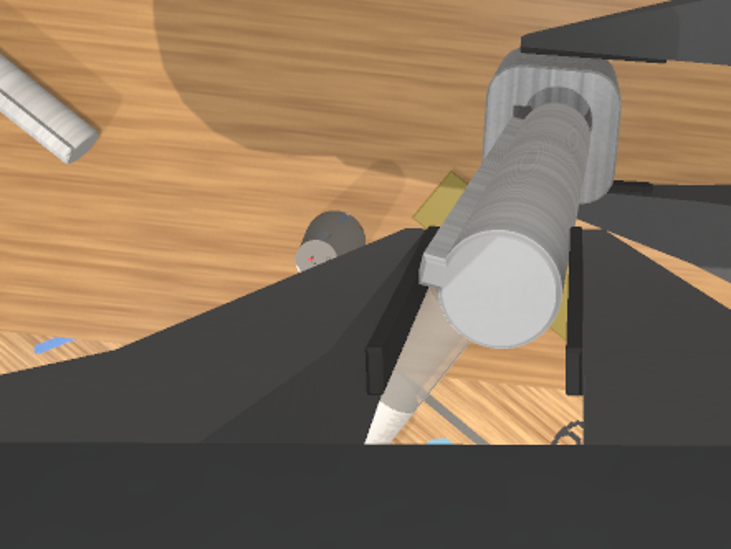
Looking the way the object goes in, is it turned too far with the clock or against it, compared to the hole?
With it
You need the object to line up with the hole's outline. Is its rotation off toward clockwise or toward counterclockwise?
It's off toward clockwise.
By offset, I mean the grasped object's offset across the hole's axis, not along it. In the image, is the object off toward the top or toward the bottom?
Top
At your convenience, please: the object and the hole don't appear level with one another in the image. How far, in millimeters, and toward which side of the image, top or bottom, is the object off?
Toward the top, 3.3 mm
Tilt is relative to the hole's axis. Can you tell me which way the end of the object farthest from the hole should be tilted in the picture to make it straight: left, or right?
Right
